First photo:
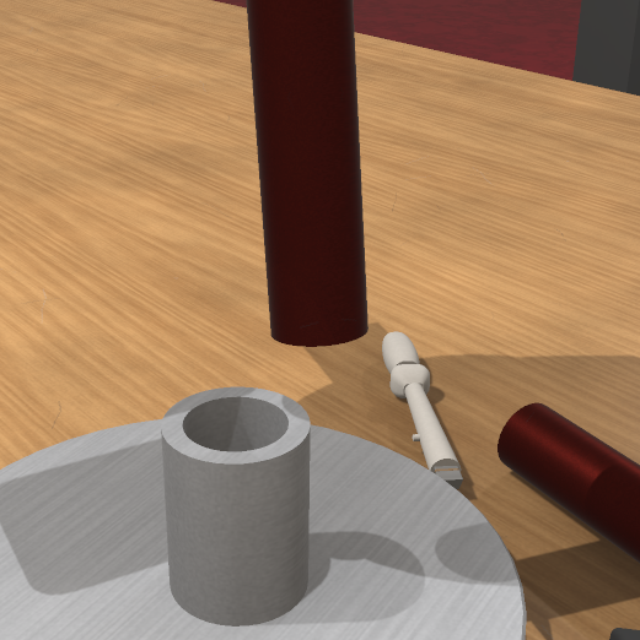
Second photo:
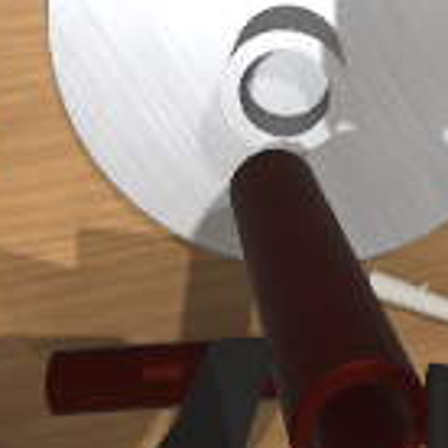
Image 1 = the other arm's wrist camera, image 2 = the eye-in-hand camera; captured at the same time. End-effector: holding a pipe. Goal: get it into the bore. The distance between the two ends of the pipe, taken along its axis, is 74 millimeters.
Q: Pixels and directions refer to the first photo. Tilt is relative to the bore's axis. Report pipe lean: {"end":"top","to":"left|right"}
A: {"end":"top","to":"left"}
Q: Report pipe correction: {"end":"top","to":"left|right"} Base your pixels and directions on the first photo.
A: {"end":"top","to":"right"}
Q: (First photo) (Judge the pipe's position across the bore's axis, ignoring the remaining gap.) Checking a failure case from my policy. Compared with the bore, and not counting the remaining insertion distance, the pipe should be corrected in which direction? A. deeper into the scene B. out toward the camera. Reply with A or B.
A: B
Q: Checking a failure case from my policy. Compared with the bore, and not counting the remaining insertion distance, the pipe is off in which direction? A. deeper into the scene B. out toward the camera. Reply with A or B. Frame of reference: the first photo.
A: A
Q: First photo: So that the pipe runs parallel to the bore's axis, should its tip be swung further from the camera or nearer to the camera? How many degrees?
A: further, 9°
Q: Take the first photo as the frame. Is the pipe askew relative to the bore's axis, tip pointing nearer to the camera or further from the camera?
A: nearer
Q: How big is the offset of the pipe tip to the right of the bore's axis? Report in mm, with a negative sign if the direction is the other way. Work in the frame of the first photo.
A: 13
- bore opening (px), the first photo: (235, 423)
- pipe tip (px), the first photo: (319, 331)
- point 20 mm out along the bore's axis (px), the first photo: (233, 311)
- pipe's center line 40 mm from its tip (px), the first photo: (304, 76)
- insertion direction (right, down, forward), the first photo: [0.01, 0.90, 0.43]
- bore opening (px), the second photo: (284, 93)
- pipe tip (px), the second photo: (273, 190)
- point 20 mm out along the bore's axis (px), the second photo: (281, 122)
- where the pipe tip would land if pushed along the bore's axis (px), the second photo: (276, 165)
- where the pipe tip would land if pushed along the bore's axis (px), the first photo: (318, 408)
